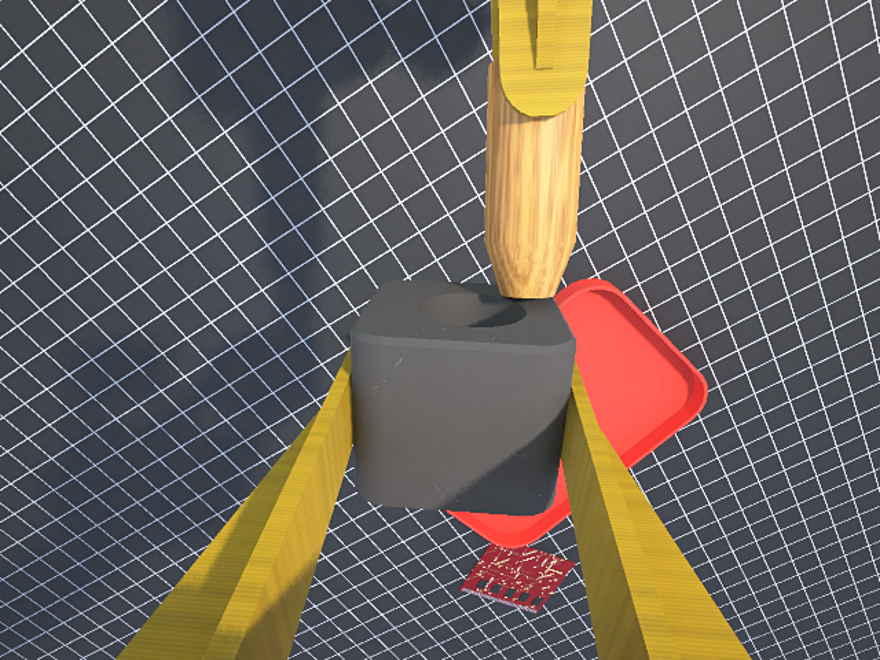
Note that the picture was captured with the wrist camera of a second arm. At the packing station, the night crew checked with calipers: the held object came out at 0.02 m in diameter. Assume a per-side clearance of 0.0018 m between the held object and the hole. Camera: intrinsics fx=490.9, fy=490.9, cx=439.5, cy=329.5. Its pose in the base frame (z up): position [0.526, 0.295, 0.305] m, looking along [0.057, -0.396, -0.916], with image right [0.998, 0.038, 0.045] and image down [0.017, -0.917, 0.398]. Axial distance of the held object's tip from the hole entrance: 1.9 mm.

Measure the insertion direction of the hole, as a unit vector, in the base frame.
[0.00, -1.00, 0.05]

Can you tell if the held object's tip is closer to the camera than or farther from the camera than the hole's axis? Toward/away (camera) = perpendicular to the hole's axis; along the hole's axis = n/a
farther

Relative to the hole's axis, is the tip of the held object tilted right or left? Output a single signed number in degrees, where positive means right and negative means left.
3.0

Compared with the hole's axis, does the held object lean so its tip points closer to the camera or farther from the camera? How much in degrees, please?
closer, 8.2 deg

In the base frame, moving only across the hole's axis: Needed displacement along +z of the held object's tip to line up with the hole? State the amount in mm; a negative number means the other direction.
5.4

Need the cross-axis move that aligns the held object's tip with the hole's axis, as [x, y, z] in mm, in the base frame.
[-13.2, 0.3, 5.4]

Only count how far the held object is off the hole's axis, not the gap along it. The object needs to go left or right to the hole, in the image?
Left

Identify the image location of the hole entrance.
(471, 308)

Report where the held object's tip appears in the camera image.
(527, 294)

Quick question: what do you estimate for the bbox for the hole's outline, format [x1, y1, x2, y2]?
[417, 293, 526, 327]

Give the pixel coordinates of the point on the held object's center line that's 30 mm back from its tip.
(532, 155)

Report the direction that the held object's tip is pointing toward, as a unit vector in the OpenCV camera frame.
[0.00, 0.98, 0.21]

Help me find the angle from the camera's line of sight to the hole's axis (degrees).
72.2 deg

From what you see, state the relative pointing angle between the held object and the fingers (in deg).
2.5 deg

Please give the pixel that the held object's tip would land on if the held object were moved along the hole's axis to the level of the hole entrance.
(526, 302)

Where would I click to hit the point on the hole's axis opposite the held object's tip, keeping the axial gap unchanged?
(472, 300)

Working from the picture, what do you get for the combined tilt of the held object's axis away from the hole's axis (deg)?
8.8 deg
